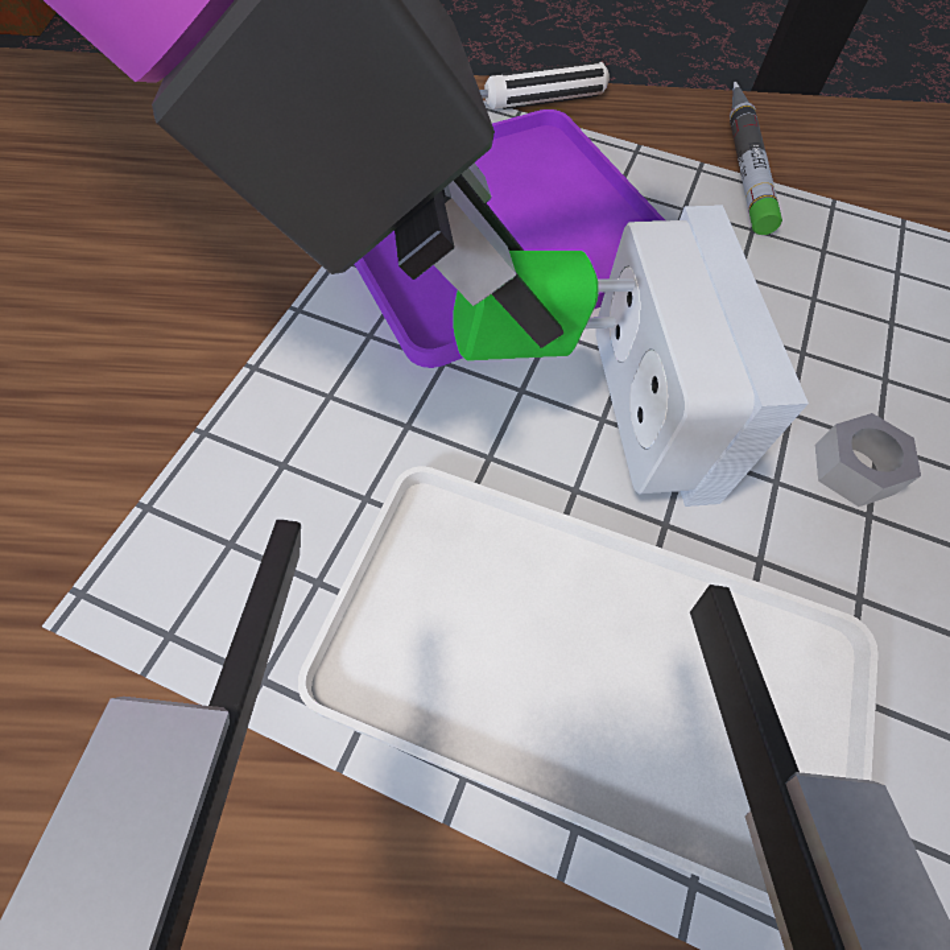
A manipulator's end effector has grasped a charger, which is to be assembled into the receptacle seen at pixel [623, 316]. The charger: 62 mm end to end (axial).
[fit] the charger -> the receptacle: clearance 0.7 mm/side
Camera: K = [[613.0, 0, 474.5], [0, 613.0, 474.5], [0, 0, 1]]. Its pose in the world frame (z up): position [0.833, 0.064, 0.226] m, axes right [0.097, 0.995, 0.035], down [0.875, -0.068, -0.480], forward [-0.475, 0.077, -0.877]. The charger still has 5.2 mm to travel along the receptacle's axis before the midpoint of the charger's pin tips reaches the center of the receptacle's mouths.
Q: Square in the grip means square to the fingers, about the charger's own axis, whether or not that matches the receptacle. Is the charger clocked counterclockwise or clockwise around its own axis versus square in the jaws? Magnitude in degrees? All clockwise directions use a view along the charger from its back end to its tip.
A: Clockwise, 9°
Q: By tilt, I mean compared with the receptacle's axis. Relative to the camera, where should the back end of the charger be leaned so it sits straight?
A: Away from the camera
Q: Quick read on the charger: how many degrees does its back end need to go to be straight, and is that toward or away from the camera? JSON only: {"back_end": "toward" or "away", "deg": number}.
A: {"back_end": "away", "deg": 11}
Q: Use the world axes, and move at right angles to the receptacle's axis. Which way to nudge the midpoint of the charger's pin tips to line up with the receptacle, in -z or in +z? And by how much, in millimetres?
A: -z, 13.8 mm
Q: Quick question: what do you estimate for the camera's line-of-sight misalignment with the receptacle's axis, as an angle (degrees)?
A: 72°
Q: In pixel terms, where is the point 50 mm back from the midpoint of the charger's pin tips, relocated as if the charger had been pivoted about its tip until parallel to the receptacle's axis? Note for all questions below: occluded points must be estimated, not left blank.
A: [491, 310]
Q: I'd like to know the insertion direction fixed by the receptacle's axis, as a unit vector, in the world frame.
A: [0.00, 1.00, 0.00]
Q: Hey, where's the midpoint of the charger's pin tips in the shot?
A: [622, 304]
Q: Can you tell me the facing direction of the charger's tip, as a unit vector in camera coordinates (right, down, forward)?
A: [0.96, -0.09, 0.26]
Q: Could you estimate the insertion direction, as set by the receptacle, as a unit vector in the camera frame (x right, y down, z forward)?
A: [0.99, -0.07, 0.08]
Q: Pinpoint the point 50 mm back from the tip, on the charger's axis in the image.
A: [496, 307]
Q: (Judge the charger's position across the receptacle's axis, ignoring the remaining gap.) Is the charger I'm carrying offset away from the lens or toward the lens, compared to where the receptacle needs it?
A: It's offset toward the lens.
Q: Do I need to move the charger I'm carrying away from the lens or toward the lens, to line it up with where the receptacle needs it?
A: I need to move it away from the lens.
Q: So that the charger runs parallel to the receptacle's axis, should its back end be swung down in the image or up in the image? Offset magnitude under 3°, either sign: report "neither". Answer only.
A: neither
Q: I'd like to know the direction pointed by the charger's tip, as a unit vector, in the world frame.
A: [-0.11, 0.98, -0.15]
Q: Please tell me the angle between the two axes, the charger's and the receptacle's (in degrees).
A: 11°
